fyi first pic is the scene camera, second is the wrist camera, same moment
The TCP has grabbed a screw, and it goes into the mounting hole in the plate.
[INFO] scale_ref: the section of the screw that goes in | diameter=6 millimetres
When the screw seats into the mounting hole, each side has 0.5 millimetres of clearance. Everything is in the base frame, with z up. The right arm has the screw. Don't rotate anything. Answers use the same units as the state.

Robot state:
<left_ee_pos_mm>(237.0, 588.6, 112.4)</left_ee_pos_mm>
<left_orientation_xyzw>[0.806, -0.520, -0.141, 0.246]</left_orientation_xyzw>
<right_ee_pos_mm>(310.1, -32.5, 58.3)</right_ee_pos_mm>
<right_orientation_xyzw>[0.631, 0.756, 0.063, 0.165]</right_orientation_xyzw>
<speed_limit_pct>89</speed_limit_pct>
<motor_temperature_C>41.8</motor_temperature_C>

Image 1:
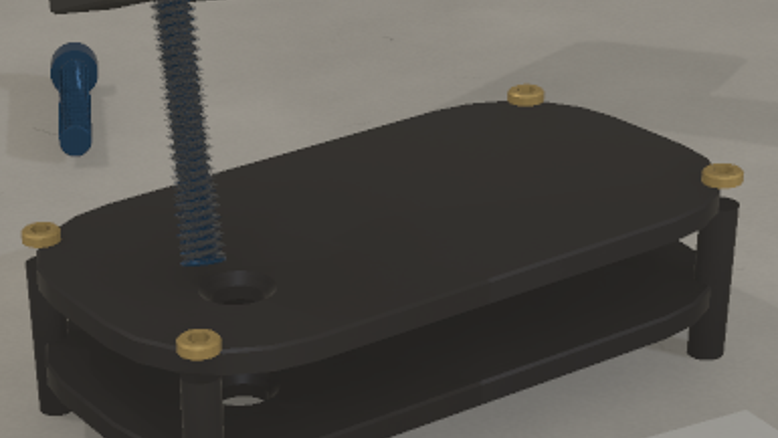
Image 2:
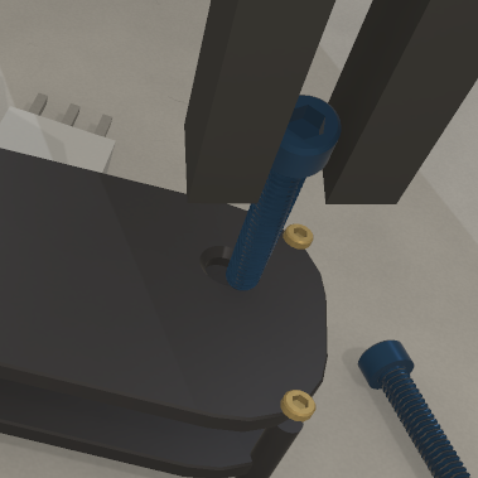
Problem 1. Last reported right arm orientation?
[0.631, 0.756, 0.063, 0.165]
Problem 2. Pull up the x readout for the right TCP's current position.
310.1
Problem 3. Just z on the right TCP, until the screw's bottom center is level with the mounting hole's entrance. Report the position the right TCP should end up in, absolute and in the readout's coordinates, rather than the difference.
(310.1, -32.5, 56.0)
